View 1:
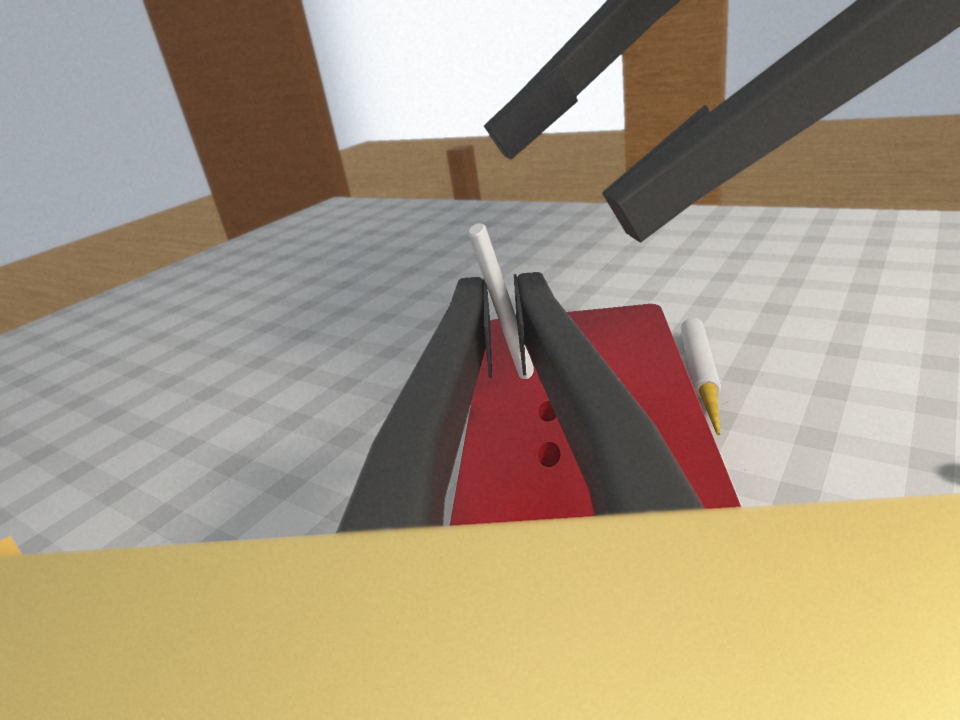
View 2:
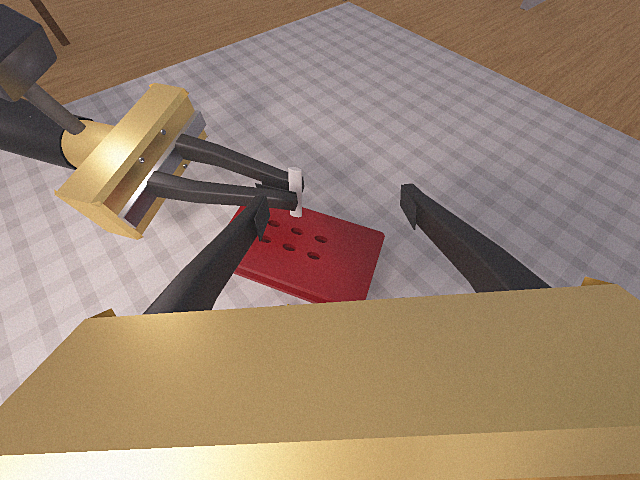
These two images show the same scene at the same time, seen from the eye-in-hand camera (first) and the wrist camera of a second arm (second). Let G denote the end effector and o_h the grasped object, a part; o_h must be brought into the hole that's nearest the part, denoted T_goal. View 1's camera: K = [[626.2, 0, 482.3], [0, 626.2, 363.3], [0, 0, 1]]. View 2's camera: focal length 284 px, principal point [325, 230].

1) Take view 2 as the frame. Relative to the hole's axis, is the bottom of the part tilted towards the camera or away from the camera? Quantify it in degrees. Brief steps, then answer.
If it were straight, the part would be seen about 35° from end-on
It's seen about 45° from end-on
Its top leans 45 - 35 = 10° away from the camera, so its bottom points towards the camera
So: Towards, 10 degrees

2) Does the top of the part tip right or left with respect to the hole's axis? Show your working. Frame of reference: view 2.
Bottom at [295, 215]
50 mm back along its center line: [295, 171]
If it were straight, that would be at [291, 178]
The difference has a component of 5.0 px right
At about 1.26 px/mm, that's 5.0 / 1.26 = 4.0 mm
Its top leans asin(4.0 / 50) = 5° that way, so its bottom points left
So: Right

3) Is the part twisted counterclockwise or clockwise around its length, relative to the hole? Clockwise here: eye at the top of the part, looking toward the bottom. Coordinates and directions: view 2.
Counterclockwise

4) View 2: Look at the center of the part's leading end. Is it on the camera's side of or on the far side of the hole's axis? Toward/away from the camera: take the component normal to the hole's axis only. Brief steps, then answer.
View 2: bottom at [295, 215], hole at [297, 231]
View 1: bottom at [526, 371], hole at [548, 410]
Let g be the gap along the axis, d the offset away from view 2's camera, and s the offset to the right in view 2
s ≈ 0.8 mm
In view 2 it looks 15.1 mm out along the axis: 0.53 g + 0.85 d = 15.1
In view 1 it looks 14.1 mm out along the axis: 0.83 g - 0.25 d + 0.5 s = 14.1
Solving: g = 18.4 mm, d = 6.3 mm
So: Far side
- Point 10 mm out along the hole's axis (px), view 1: [545, 387]
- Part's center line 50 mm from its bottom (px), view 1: [479, 237]
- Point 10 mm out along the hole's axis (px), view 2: [296, 225]
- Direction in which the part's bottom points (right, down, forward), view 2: [-0.07, 0.66, 0.74]
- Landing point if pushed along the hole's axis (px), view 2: [297, 225]
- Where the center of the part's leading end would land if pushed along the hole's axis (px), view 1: [532, 416]
